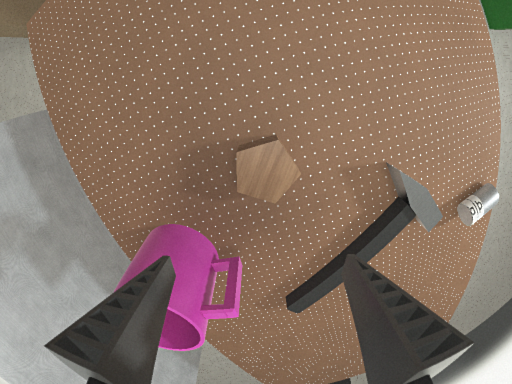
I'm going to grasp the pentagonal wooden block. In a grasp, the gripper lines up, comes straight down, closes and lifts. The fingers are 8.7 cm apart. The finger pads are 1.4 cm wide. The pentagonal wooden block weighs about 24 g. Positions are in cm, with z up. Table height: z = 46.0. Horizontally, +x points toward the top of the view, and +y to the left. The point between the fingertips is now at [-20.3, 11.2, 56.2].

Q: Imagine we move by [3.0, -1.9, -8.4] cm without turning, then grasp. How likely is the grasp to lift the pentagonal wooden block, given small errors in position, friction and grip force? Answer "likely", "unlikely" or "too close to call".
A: too close to call
